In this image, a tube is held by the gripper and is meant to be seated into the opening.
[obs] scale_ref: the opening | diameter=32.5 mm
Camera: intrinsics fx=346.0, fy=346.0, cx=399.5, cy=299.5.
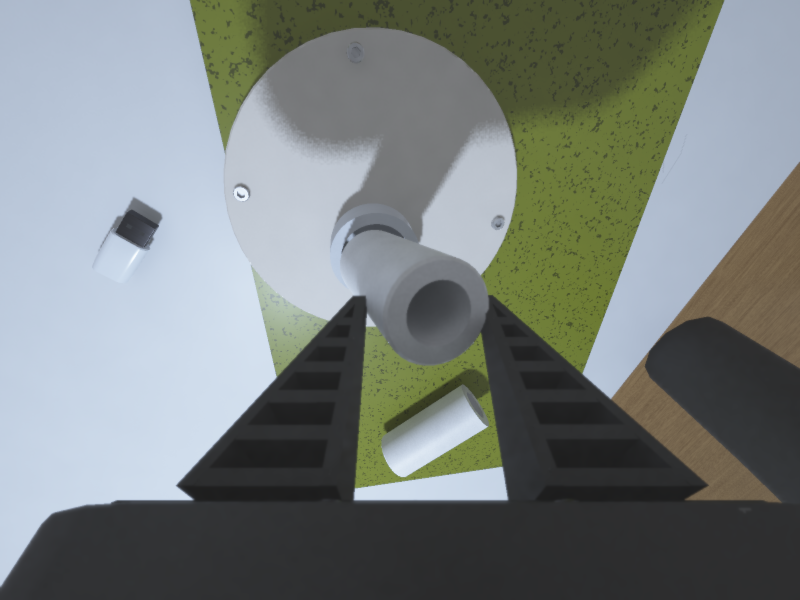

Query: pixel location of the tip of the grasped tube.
(374, 265)

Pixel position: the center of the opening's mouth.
(375, 257)

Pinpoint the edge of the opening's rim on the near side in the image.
(368, 225)

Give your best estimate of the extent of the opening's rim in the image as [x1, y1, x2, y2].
[341, 224, 409, 287]

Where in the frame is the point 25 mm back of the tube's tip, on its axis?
(390, 277)

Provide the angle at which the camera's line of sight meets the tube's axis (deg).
18

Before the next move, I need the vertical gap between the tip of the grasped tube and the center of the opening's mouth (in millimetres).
6.8

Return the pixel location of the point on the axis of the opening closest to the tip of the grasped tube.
(377, 263)

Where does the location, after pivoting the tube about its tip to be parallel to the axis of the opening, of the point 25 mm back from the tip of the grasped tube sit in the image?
(380, 291)

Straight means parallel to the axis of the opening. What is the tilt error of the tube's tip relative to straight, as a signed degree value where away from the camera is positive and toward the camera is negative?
+12°

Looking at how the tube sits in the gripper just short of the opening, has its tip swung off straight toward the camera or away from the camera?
Its tip has swung 12° away from the camera.

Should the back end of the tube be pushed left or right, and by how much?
Left, 12°

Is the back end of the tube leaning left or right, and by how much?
Right, 12°

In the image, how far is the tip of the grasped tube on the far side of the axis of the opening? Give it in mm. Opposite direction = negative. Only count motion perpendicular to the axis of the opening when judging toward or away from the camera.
0.5
